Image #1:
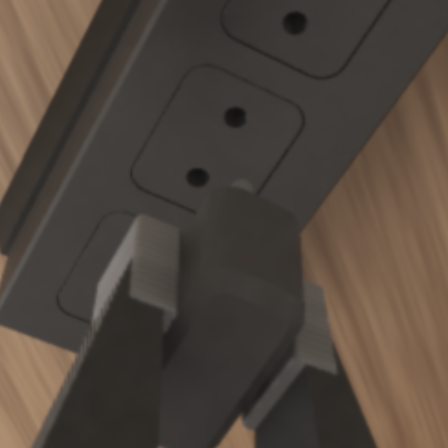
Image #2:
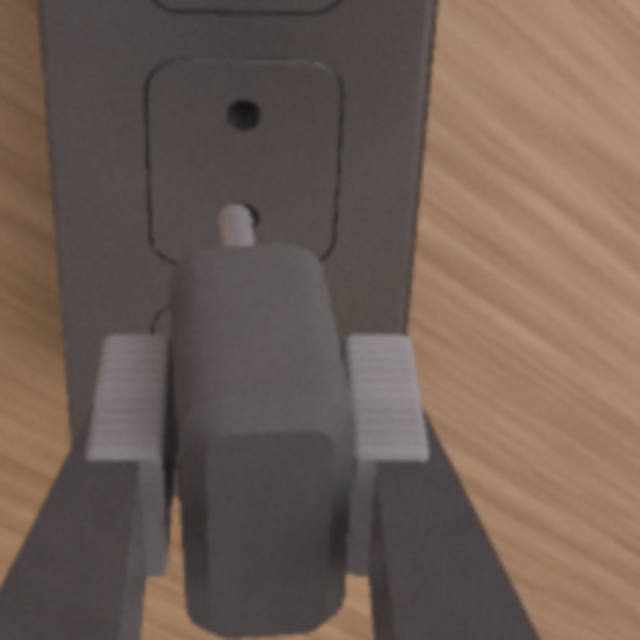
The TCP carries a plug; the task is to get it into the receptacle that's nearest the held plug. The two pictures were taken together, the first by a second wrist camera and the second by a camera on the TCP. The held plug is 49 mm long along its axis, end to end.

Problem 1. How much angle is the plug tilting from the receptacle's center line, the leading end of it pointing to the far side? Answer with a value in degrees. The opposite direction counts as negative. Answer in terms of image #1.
5
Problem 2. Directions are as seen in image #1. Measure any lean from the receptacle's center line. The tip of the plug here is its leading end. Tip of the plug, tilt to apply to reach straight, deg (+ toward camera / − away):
5°
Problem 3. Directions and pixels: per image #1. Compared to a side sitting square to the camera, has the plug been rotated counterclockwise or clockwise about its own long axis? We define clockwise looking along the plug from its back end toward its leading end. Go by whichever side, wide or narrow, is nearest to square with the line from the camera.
Clockwise
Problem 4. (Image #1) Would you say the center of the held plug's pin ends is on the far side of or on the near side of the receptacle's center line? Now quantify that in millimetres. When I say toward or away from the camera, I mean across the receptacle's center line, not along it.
0 mm
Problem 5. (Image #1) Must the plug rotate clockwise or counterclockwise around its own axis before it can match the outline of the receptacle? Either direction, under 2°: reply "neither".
neither
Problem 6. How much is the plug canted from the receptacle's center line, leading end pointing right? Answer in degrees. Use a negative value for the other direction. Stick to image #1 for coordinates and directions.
3
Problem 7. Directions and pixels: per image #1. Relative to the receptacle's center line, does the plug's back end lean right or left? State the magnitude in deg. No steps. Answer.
3° left
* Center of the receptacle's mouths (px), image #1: (216, 148)
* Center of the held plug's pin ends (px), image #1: (220, 222)
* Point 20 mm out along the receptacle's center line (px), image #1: (216, 196)
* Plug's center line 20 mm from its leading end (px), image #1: (215, 276)
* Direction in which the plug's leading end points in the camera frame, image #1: [0.06, -0.45, 0.89]
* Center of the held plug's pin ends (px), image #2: (234, 269)
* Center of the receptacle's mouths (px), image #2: (243, 167)
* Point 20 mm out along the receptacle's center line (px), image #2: (242, 236)
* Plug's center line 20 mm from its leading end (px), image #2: (246, 364)
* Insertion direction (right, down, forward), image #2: [0.00, -0.53, 0.85]
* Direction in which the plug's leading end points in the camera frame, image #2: [-0.09, -0.58, 0.81]
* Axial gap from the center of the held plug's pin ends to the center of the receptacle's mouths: 29 mm
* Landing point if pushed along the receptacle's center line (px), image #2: (237, 167)
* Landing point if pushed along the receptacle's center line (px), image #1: (219, 149)
